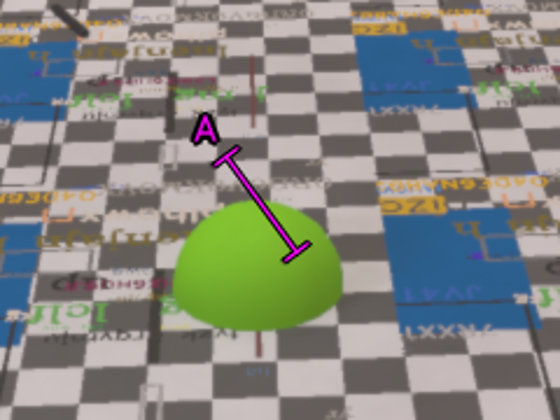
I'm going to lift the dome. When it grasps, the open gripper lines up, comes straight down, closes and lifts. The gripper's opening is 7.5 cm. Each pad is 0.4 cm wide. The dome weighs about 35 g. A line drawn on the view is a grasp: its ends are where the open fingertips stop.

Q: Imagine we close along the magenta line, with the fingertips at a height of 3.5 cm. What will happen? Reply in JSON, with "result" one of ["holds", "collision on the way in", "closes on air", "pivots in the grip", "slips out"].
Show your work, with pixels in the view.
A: Open fingertips: (226, 156) and (296, 252)
Way in: clear.
Between the pads: nothing. They close 0.4 cm short of it.
Answer: {"result": "closes on air"}
